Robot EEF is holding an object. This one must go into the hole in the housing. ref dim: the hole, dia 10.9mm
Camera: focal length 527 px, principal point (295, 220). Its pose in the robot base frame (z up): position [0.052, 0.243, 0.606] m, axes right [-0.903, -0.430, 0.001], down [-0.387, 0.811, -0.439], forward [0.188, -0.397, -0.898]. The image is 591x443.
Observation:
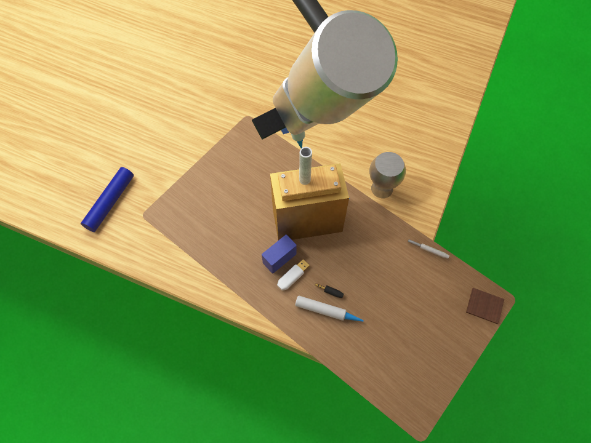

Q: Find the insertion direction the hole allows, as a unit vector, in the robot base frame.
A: [0.00, 0.00, -1.00]
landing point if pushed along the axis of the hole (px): (301, 153)
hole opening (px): (305, 152)
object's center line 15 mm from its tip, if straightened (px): (301, 139)
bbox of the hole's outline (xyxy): [300, 147, 310, 156]
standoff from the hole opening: 11.4 mm

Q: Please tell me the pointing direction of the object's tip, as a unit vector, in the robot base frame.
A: [-0.10, -0.11, -0.99]
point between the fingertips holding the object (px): (293, 118)

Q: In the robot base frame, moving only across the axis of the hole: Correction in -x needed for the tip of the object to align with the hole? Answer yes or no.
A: yes

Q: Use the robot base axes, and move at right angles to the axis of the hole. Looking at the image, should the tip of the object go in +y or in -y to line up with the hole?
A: -y
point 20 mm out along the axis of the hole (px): (306, 141)

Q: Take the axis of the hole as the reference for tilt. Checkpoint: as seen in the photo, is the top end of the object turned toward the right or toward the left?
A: left

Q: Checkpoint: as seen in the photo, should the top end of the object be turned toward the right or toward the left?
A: right

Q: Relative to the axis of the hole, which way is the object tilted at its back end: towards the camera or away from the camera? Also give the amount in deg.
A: 3° towards

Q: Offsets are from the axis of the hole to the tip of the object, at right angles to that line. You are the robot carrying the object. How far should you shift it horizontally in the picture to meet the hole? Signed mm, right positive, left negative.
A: +4.9 mm
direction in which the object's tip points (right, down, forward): [0.13, 0.38, 0.91]

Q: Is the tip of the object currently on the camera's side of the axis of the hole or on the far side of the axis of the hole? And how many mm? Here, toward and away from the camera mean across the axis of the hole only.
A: 2.2 mm to the camera's side

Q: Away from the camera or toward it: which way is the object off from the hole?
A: toward
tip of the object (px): (301, 147)
